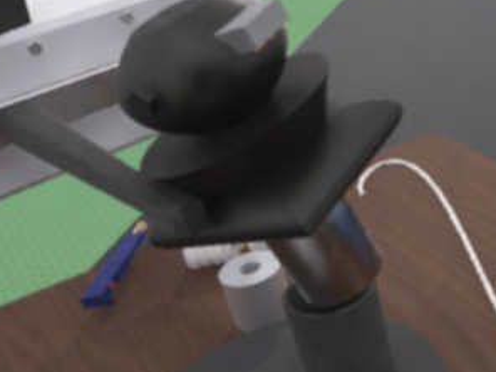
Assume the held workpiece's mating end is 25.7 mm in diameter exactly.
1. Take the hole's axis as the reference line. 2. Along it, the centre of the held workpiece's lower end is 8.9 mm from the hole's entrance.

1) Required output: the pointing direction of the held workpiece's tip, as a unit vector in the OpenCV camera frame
[0.42, 0.74, 0.52]

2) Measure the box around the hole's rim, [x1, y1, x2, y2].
[286, 264, 370, 314]

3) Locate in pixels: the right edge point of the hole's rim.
(369, 277)

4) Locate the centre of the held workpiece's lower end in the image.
(344, 277)

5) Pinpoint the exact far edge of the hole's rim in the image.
(323, 267)

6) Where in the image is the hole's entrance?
(328, 288)

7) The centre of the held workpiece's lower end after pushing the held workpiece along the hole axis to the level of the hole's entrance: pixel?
(351, 302)

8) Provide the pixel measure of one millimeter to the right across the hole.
3.3

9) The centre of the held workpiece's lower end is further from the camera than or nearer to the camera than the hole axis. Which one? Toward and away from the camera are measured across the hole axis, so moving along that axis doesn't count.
Nearer

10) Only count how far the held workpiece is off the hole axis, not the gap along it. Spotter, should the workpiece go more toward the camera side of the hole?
No

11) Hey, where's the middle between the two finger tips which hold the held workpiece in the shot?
(290, 172)

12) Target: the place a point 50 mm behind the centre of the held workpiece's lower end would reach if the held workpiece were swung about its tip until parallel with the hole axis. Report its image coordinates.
(304, 119)
